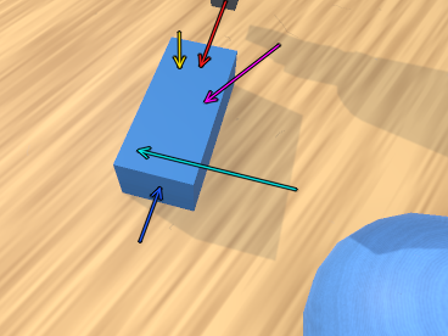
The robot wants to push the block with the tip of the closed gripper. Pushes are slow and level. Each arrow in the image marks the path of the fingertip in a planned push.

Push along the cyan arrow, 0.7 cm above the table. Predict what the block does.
It slides, and turns clockwise by about 60° (seen from above).
